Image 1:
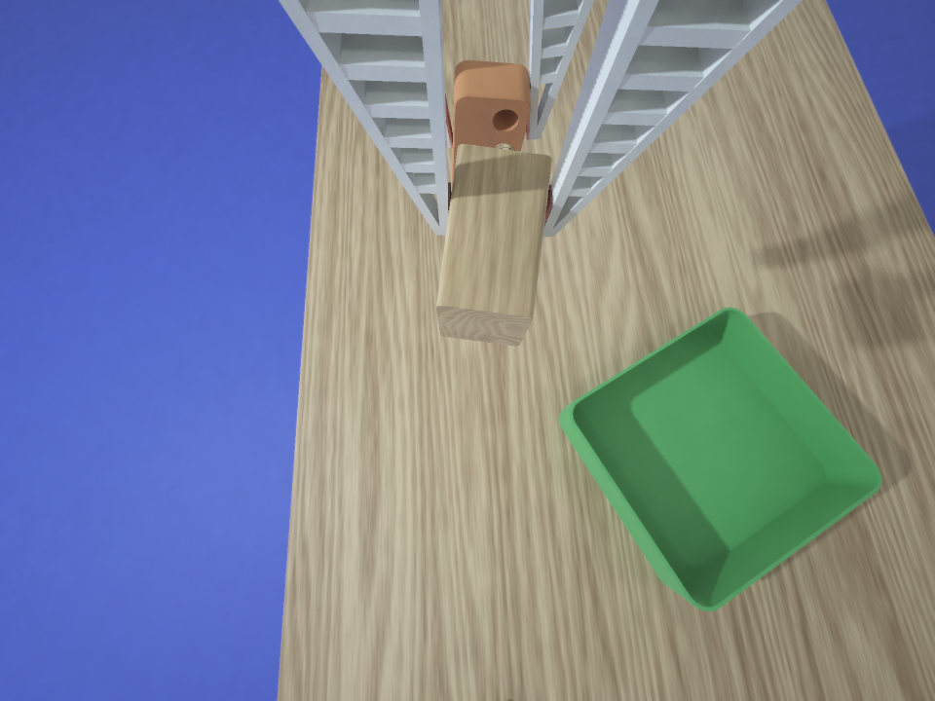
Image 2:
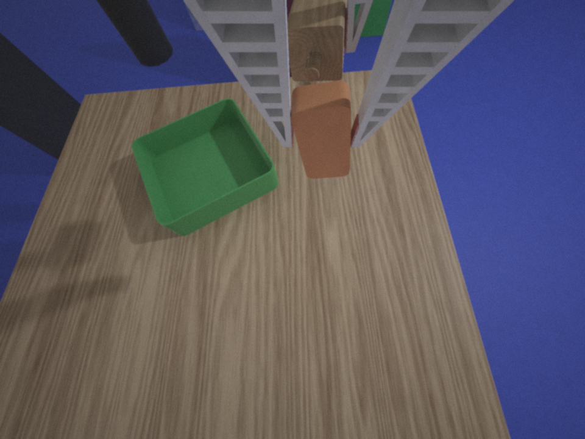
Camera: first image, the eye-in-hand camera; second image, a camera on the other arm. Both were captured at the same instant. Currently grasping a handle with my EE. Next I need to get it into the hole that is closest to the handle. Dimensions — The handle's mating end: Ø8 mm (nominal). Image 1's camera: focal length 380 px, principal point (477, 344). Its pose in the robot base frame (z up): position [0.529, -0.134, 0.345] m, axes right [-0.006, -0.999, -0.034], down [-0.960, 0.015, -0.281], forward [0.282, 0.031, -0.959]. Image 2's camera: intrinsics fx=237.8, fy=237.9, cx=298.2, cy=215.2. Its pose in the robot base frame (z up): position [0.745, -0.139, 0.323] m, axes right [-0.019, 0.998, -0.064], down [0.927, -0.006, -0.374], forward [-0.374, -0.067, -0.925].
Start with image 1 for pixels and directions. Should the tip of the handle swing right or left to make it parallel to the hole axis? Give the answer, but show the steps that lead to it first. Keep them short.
Tip at (504, 151)
50 mm back along its center line: (488, 279)
If it were straight, that would be at (508, 281)
The difference has a component of 20.2 px left
At about 3.2 px/mm, that's 20.2 / 3.2 = 6.3 mm
Its rear end leans asin(6.3 / 50) = 7° that way, so its tip points right
=> Left
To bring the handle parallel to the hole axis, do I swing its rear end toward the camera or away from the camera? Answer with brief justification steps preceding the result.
Tip at (504, 151)
50 mm back along its center line: (488, 279)
If it were straight, that would be at (508, 281)
The difference has a component of 2.2 px toward the camera
At about 1.43 px/mm, that's 2.2 / 1.43 = 1.5 mm
Its rear end leans asin(1.5 / 50) = 2° that way, so its tip points away from the camera
=> Away
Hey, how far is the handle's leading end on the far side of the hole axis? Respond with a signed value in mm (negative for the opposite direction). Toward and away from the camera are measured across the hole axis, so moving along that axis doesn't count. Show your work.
Image 1: tip at (504, 151), hole at (505, 120)
Image 2: tip at (311, 75), hole at (310, 100)
Let g be the gap along the axis, d the offset away from image 1's camera, and s the offset to the right in image 1
s ≈ -0.7 mm
In image 1 it looks 9.3 mm out along the axis: 0.68 g + 0.73 d = 9.3
In image 2 it looks 11.7 mm out along the axis: 0.67 g - 0.74 d + 0.03 s = 11.7
Solving: g = 15.6 mm, d = -1.8 mm
=> -1.8
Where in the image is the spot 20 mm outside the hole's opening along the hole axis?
(507, 165)
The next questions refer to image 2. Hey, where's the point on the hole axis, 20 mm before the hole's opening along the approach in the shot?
(310, 72)
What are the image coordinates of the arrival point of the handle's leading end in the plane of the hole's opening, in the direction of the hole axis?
(311, 97)
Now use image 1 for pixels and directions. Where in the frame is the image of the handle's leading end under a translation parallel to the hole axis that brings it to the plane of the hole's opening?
(503, 117)
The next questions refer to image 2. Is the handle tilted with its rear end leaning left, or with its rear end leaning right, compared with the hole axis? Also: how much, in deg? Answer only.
7° right
